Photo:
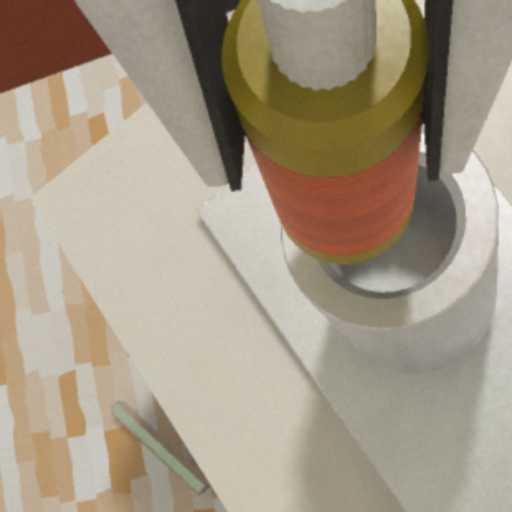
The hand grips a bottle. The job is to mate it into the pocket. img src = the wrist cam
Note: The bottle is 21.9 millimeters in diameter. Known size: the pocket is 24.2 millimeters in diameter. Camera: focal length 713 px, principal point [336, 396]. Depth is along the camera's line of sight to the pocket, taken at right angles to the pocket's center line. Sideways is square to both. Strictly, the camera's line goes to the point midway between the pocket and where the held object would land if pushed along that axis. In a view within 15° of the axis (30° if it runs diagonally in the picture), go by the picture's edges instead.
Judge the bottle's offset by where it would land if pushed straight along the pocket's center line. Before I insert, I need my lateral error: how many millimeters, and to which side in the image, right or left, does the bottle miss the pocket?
4.7 mm, left
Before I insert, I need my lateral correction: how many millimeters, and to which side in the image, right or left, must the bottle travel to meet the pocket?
4.7 mm, right
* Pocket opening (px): [386, 221]
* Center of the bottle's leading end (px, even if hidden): [345, 201]
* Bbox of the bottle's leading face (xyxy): [290, 149, 400, 255]
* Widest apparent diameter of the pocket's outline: 141 px
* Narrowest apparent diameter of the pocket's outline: 130 px
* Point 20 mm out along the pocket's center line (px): [366, 173]
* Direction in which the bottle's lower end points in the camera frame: [0.07, 0.12, 0.99]
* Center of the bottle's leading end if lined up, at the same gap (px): [376, 198]
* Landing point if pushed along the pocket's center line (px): [357, 225]
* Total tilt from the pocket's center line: 8°
